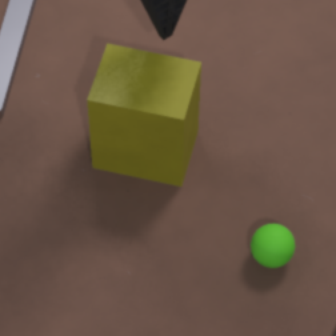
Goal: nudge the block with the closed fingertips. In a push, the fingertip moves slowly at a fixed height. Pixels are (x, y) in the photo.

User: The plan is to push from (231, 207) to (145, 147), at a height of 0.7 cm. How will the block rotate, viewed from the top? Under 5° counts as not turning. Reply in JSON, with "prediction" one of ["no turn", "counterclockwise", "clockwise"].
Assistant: {"prediction": "clockwise"}
